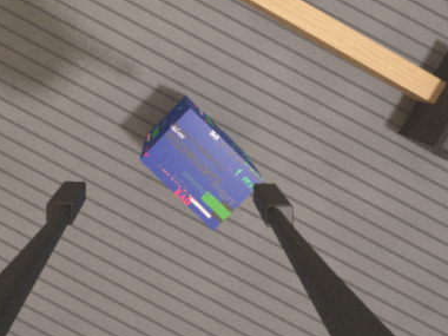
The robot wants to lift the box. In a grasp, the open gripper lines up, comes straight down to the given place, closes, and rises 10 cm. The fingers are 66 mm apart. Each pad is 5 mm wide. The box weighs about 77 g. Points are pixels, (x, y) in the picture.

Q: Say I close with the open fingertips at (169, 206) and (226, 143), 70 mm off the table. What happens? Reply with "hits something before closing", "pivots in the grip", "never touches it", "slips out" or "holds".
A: never touches it
